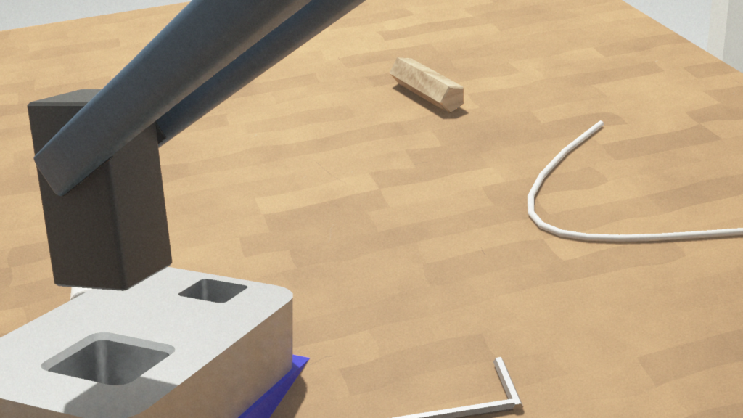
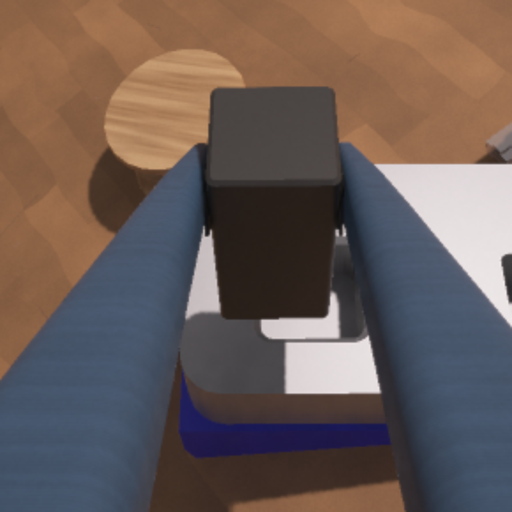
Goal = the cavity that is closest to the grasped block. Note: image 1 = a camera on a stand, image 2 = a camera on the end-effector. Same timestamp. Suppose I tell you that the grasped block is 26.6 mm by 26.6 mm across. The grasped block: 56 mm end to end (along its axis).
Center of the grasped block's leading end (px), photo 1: [114, 275]
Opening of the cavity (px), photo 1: [109, 357]
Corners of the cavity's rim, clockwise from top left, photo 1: [42, 366], [98, 333], [173, 348], [121, 384]
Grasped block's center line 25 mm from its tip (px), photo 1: [104, 196]
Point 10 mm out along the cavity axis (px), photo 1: [108, 329]
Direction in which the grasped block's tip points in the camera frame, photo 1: [0.07, 0.97, 0.25]
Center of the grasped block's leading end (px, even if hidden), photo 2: [274, 273]
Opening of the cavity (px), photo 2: [311, 287]
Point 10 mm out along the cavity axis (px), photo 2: [312, 272]
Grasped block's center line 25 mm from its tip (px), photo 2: [273, 216]
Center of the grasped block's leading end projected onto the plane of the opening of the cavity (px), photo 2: [274, 324]
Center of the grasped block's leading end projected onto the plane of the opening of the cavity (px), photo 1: [119, 377]
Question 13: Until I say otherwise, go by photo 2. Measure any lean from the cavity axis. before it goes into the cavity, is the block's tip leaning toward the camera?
yes
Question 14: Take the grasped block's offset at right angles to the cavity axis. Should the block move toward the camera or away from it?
away
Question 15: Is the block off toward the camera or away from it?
toward
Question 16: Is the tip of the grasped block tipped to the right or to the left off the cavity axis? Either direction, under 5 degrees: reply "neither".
neither
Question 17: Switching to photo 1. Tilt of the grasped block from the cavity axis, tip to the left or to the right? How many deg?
4.8 degrees right
